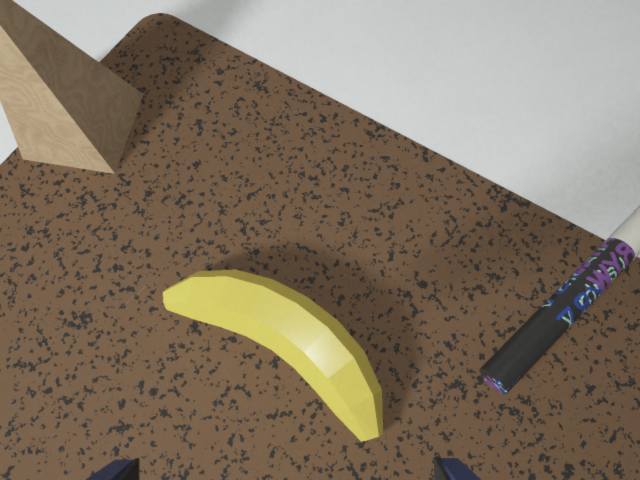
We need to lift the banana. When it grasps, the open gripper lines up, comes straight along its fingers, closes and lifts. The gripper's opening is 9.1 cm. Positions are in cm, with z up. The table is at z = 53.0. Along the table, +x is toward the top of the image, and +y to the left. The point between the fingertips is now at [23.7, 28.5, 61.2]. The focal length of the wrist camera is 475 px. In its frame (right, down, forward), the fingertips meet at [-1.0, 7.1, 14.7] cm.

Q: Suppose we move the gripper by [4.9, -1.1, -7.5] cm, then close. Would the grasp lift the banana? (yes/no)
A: yes

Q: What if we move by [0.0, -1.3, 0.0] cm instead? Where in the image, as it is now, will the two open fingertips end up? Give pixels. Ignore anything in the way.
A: [181, 468] and [474, 467]
